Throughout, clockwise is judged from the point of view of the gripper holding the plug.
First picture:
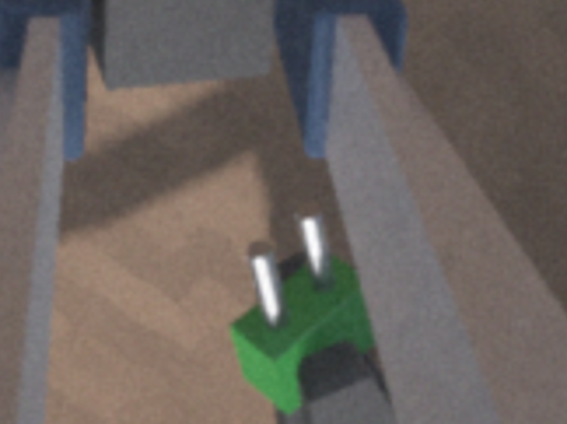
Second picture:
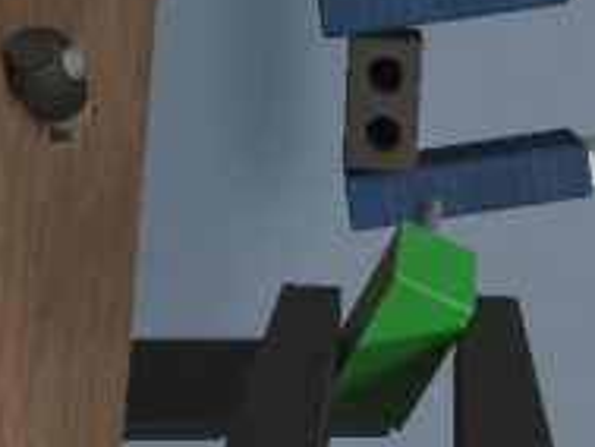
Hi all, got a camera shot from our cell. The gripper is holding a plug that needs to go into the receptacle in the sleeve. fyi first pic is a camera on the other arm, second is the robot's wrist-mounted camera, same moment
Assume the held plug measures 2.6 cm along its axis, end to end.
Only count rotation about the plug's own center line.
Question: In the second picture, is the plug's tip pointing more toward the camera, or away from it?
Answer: Away
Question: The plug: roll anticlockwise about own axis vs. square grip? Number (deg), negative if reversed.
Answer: -23.4
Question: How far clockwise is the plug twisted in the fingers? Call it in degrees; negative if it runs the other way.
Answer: 23.4
